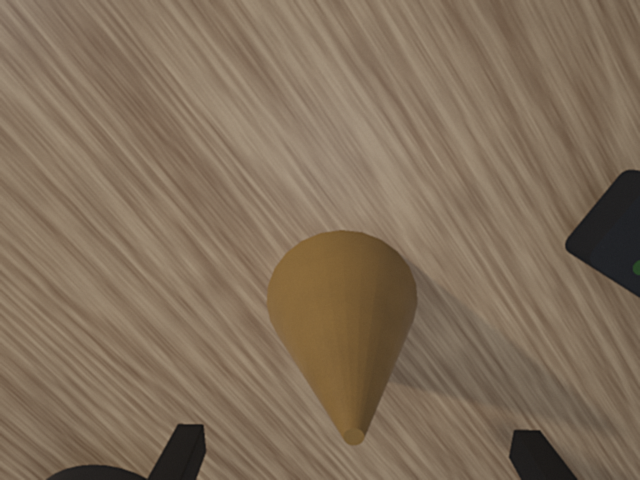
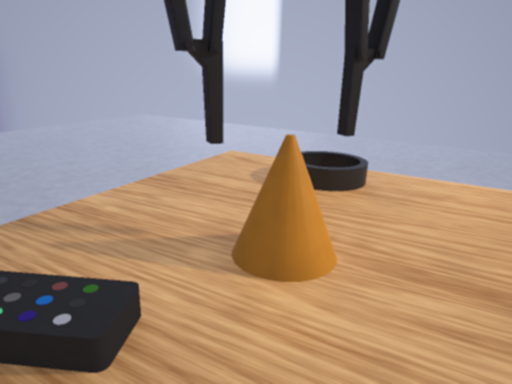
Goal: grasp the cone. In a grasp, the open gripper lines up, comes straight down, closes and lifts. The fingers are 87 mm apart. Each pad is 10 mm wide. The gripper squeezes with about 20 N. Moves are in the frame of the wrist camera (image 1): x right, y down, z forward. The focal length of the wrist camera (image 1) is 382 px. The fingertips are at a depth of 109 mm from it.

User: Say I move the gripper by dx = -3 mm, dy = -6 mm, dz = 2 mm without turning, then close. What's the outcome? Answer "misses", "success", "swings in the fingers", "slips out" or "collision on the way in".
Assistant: success

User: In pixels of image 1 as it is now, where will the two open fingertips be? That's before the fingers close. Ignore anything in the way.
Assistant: (196, 413) and (496, 418)

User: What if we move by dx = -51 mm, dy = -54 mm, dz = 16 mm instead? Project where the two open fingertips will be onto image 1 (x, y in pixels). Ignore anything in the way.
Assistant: (63, 249) and (329, 252)

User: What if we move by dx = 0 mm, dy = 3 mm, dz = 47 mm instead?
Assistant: (240, 385) and (452, 388)

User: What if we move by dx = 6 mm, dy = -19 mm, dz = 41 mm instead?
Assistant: (252, 335) and (474, 339)
